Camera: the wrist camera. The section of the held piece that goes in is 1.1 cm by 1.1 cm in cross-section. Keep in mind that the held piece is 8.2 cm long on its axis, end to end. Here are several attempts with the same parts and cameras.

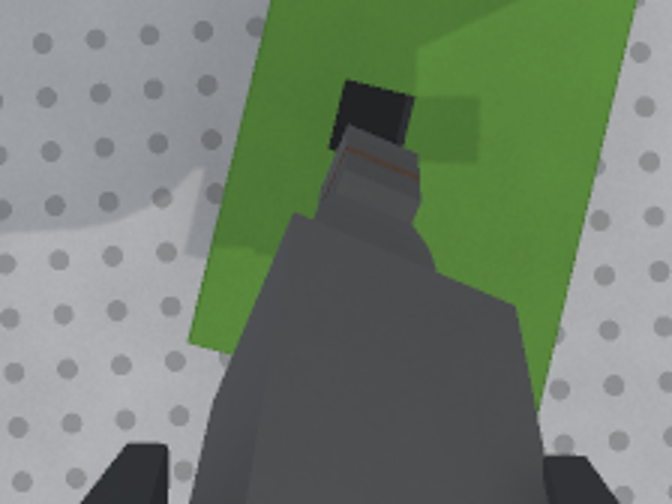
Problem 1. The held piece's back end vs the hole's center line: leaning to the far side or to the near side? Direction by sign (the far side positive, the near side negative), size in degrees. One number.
4

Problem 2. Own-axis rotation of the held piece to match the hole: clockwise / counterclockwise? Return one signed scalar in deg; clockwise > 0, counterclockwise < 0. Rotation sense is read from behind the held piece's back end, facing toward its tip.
-9

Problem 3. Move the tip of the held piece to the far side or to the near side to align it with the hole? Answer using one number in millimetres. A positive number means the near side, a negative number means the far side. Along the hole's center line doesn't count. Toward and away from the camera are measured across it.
2.9

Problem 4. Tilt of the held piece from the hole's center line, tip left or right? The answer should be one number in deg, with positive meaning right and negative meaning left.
1

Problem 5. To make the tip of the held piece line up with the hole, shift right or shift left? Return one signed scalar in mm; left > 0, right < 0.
-0.5
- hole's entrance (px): (371, 122)
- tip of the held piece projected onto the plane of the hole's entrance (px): (368, 141)

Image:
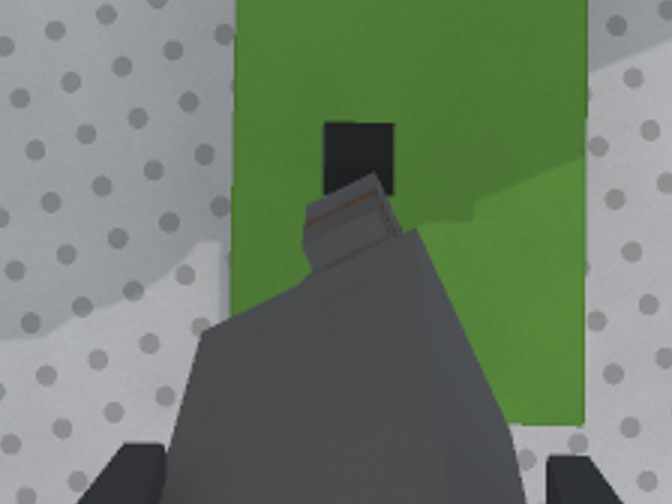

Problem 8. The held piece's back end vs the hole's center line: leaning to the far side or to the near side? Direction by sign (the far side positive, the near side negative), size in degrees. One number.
-3

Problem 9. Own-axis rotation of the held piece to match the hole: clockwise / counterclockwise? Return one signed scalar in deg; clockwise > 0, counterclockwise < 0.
26

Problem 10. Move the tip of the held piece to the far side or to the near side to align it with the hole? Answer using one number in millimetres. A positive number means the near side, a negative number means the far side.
4.4

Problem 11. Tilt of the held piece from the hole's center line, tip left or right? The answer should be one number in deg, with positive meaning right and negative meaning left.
0

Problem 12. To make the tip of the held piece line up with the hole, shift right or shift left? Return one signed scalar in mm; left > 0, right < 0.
0.0
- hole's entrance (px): (358, 158)
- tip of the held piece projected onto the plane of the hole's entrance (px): (357, 187)

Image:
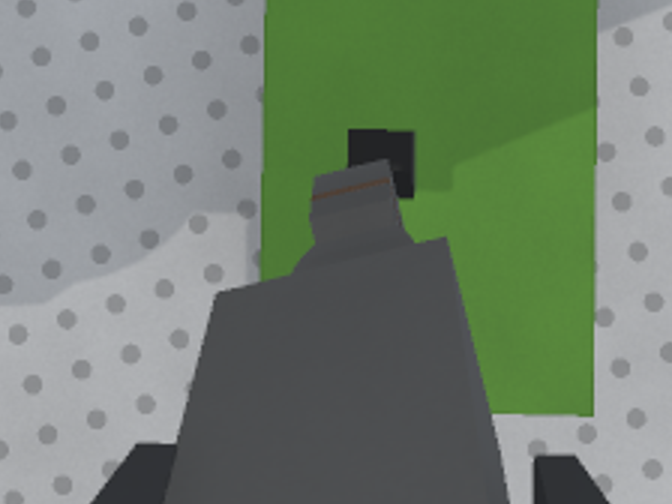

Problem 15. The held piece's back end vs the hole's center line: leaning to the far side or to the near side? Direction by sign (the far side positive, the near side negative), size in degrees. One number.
0

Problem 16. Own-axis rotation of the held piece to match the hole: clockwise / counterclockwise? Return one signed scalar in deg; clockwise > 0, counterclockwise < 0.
15

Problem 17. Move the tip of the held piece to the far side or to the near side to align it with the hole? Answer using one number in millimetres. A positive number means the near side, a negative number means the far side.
-3.4

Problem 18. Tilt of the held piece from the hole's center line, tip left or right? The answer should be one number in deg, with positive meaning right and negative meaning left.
0

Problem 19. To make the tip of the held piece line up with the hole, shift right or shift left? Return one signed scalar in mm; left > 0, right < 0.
-3.3
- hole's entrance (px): (381, 163)
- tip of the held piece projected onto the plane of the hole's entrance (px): (360, 143)

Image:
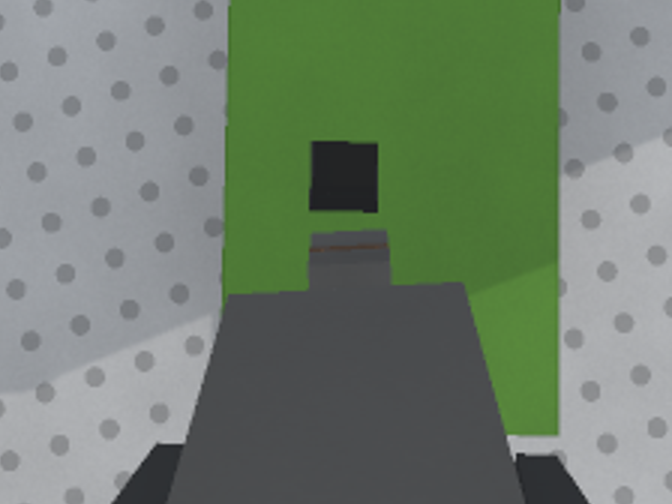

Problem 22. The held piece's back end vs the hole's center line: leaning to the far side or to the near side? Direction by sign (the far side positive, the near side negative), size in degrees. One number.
-7

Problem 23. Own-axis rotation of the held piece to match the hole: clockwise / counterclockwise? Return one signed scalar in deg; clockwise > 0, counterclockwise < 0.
4

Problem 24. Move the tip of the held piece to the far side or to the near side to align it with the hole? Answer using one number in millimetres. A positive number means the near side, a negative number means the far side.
4.8

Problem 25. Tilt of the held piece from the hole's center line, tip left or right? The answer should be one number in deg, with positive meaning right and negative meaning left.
-1

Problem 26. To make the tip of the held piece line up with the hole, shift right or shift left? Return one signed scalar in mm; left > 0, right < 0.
1.7
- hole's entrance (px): (343, 176)
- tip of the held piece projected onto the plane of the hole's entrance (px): (353, 206)

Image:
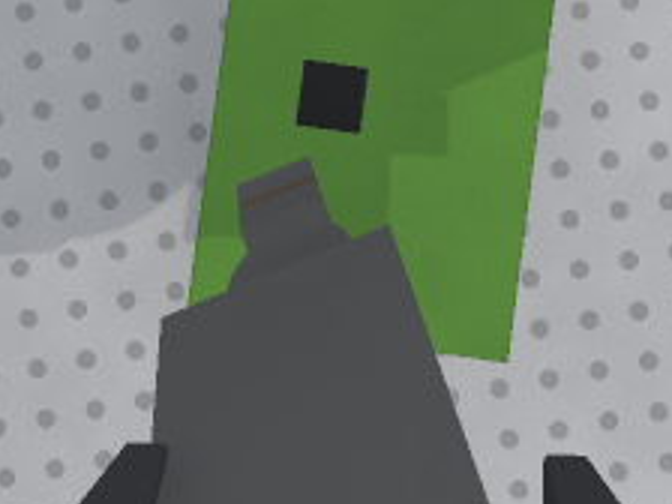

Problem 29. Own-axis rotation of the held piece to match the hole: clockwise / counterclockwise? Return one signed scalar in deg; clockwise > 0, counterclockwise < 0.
26

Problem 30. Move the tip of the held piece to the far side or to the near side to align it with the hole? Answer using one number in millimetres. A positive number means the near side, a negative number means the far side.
6.5

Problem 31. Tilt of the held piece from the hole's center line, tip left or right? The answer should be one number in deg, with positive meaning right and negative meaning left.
-9

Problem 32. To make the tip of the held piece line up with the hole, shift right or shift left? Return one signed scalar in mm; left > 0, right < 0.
-5.1
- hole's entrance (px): (332, 96)
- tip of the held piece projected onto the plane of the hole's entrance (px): (297, 130)

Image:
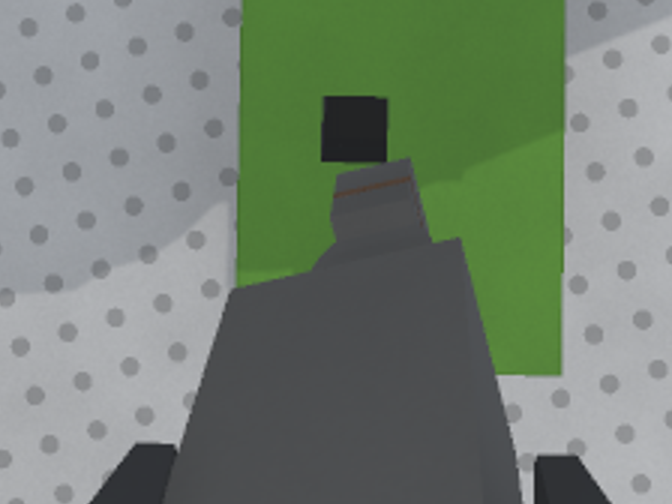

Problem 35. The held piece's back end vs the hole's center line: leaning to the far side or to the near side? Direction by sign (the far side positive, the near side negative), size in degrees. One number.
0

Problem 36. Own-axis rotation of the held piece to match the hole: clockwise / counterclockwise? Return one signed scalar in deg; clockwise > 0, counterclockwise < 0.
15

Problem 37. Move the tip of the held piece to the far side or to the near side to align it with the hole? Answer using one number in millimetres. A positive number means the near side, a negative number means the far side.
0.1

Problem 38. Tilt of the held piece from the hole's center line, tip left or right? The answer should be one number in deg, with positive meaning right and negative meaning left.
2

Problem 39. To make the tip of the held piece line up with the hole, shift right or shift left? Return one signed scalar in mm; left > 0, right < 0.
4.8
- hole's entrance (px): (354, 129)
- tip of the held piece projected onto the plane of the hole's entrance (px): (382, 131)

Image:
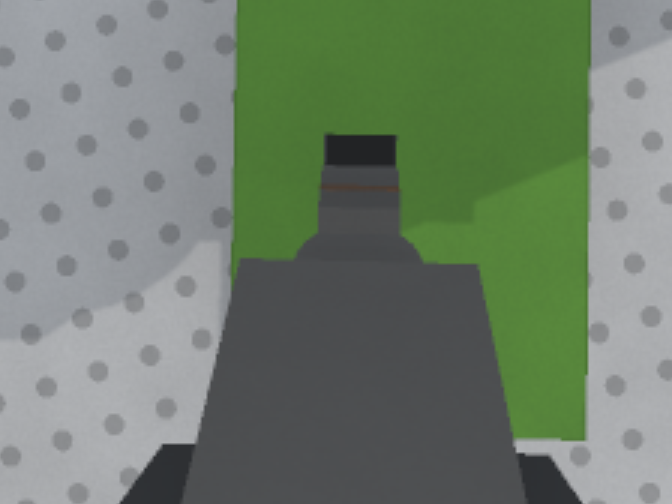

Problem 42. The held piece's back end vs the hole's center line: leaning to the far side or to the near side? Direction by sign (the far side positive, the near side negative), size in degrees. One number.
0

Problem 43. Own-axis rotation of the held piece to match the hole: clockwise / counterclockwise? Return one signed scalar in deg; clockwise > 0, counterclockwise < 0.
0

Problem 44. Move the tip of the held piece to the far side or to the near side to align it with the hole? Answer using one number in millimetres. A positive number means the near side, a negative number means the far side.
0.0

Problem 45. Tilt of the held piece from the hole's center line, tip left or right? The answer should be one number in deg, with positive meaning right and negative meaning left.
0

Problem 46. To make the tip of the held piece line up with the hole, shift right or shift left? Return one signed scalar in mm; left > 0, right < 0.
0.0
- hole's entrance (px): (360, 171)
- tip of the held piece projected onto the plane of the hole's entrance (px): (360, 171)

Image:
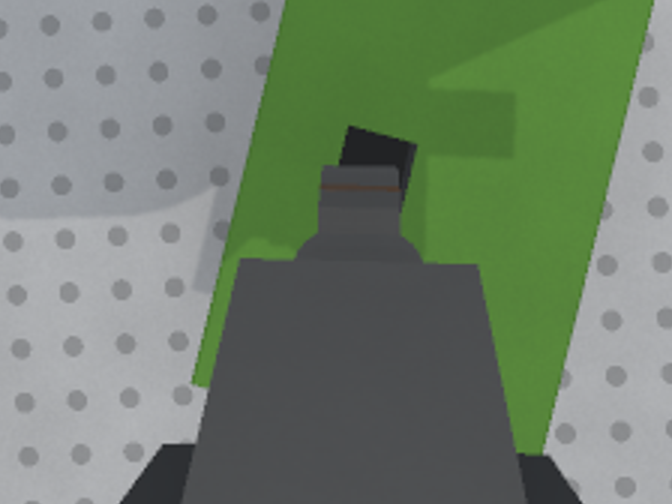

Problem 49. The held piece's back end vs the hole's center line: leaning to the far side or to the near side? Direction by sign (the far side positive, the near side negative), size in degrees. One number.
-1

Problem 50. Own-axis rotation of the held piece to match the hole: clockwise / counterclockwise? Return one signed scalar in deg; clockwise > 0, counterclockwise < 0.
13

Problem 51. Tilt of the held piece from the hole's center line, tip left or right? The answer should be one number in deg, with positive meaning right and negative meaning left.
-2

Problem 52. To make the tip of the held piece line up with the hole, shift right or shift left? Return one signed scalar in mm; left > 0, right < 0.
-1.9
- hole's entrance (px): (374, 169)
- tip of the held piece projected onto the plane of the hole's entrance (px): (362, 169)
